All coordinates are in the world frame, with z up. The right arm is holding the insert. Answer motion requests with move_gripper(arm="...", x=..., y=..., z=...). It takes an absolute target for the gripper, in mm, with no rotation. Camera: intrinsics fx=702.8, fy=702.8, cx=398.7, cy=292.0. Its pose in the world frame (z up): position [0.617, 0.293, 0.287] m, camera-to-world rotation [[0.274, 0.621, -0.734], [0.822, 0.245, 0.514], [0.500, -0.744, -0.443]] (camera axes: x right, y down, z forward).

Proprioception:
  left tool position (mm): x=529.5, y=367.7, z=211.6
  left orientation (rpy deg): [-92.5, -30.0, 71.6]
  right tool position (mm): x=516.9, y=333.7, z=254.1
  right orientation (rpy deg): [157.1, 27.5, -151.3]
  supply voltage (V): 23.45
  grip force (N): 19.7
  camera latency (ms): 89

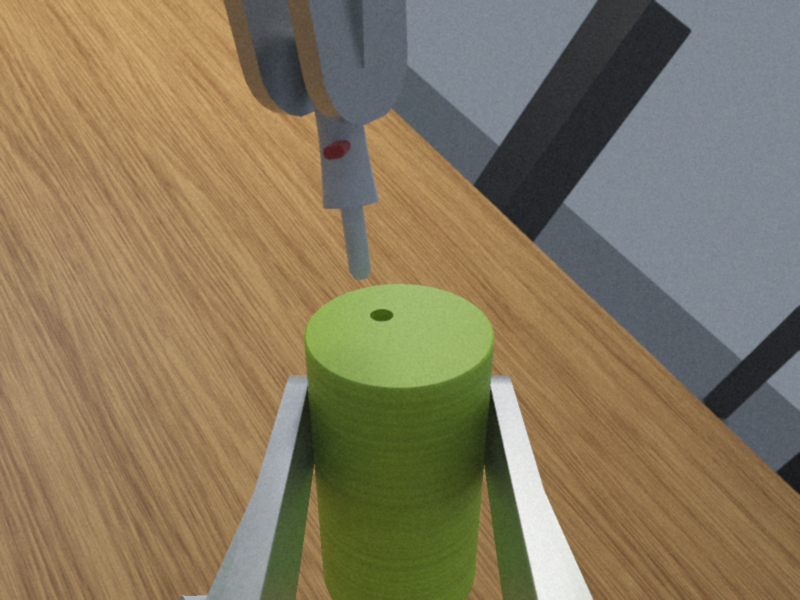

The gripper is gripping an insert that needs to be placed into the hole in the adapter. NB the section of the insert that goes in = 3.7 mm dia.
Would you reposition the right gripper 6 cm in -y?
move_gripper(arm="right", x=516.9, y=273.7, z=254.1)
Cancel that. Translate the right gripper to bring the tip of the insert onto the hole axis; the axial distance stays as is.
move_gripper(arm="right", x=514.0, y=337.6, z=255.7)
